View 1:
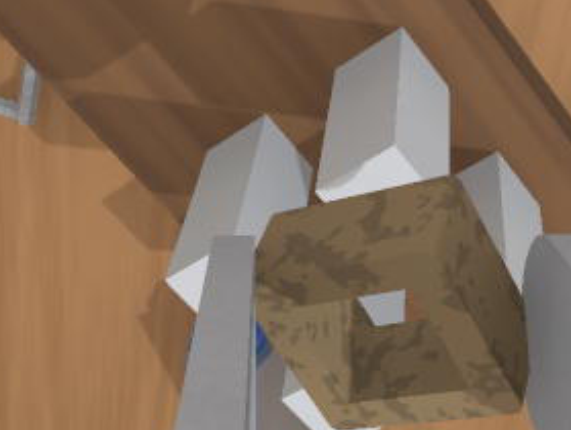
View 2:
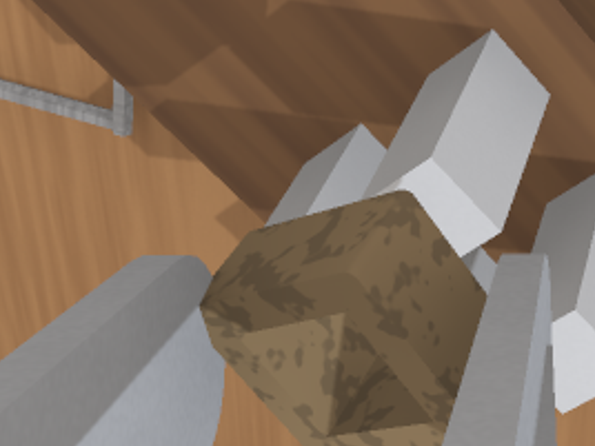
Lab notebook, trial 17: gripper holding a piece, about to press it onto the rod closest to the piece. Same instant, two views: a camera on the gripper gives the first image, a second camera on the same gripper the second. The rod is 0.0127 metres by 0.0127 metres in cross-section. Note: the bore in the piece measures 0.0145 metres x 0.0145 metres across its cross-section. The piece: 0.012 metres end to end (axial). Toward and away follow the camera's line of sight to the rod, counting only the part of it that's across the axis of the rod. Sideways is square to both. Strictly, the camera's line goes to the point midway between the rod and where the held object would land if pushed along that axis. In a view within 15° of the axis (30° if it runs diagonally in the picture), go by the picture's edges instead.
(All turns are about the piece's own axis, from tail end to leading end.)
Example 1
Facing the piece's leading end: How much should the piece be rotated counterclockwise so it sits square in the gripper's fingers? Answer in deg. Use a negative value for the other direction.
+30
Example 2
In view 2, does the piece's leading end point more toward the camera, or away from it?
Away
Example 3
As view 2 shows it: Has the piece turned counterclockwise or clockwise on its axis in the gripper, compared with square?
Counterclockwise
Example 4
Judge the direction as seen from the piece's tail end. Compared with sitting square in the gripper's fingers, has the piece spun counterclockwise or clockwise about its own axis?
Counterclockwise
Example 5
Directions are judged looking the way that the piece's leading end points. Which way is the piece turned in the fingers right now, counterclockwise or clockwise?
Counterclockwise
